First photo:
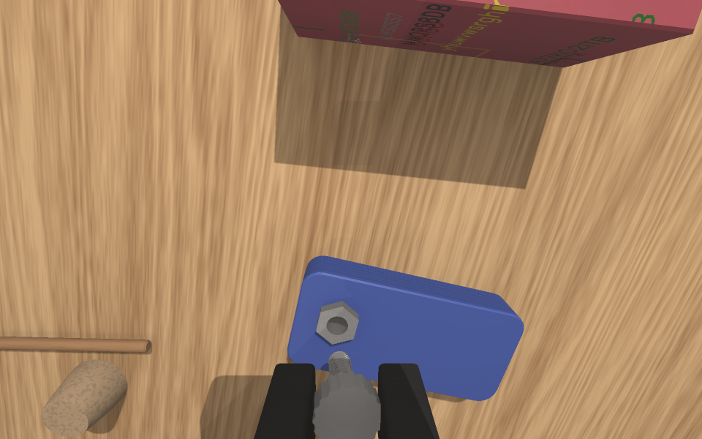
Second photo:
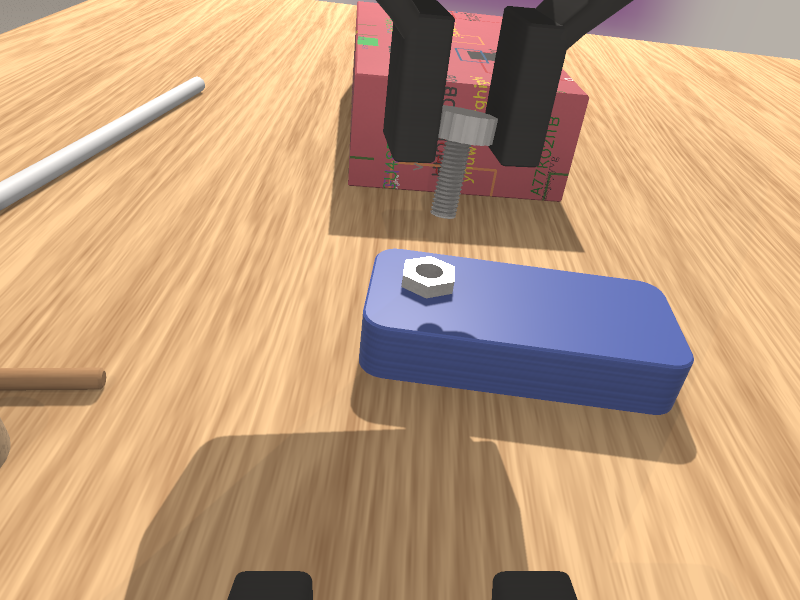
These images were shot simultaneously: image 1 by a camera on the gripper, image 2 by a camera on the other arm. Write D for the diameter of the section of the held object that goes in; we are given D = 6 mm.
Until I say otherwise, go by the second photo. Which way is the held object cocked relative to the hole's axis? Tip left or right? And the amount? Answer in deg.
3° left

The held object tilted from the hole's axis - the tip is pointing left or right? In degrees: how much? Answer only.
3° left

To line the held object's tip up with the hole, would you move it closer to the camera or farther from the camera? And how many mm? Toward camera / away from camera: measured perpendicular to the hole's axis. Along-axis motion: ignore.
0.4 mm farther

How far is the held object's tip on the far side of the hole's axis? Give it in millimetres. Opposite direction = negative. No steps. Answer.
-0.4

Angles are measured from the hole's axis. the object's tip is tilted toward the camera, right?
yes
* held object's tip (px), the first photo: (339, 360)
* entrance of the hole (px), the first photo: (337, 325)
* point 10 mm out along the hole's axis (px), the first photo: (336, 346)
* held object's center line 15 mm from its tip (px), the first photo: (344, 395)
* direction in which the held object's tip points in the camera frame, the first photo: [-0.10, -0.11, 0.99]
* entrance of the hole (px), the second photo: (429, 270)
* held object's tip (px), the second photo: (442, 214)
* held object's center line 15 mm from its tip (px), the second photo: (456, 148)
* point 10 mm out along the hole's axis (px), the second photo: (435, 233)
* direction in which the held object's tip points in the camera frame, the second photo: [-0.18, 0.90, 0.39]
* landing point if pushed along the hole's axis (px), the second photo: (433, 272)
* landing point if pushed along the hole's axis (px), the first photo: (340, 327)

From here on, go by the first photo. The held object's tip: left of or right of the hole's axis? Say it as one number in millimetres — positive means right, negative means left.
1.0
